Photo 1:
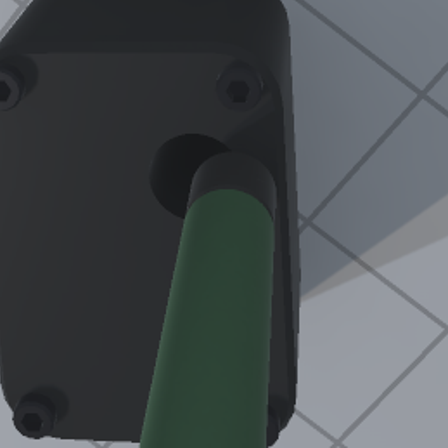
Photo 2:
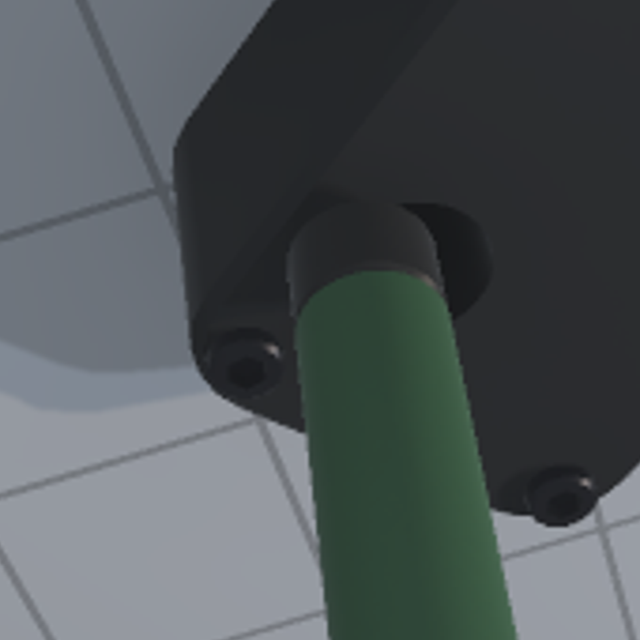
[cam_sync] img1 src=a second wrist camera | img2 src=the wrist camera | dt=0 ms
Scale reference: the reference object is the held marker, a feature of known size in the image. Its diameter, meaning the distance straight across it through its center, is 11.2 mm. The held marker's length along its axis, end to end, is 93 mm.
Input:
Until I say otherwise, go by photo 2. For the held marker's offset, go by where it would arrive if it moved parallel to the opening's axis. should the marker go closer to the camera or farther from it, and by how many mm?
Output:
farther from the camera, 4 mm
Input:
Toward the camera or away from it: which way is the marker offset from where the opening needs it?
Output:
Toward
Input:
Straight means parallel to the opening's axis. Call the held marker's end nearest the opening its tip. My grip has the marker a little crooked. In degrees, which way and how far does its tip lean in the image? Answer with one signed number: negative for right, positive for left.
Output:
-2°
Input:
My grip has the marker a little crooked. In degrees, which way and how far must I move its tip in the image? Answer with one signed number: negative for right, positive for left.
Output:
2°
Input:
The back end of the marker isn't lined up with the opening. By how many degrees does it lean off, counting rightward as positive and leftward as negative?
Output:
-2°
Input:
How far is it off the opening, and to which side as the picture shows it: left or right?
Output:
3 mm to the left
